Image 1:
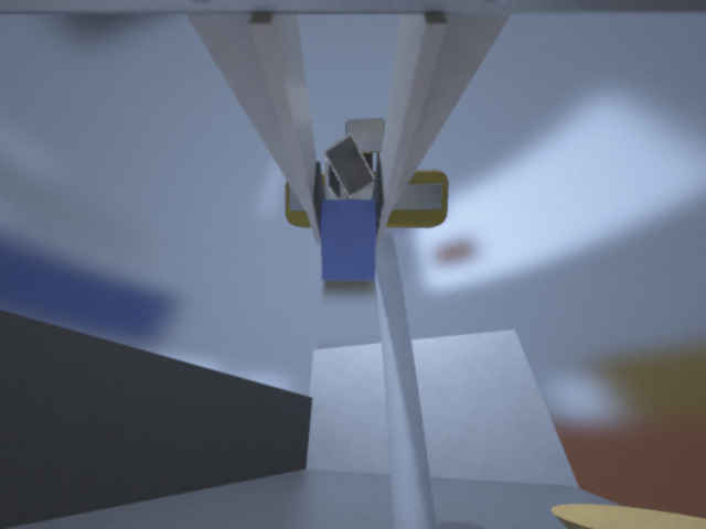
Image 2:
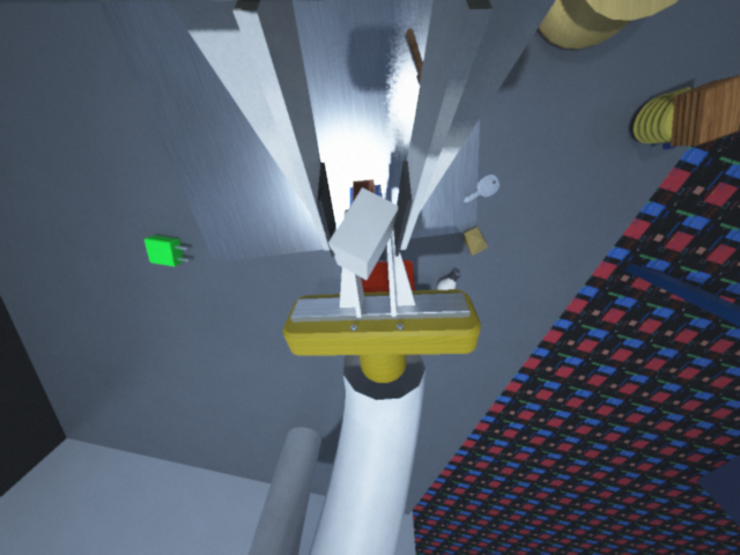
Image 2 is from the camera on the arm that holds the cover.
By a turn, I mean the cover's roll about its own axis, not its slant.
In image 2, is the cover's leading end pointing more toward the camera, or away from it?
Away

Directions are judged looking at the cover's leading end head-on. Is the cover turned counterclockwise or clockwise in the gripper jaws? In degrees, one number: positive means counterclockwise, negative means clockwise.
29

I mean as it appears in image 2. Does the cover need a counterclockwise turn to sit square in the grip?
Yes

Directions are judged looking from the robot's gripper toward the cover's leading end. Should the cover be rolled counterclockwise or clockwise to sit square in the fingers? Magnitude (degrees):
Counterclockwise, 29°

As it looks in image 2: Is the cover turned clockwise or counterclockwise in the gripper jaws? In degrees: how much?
Clockwise, 29°
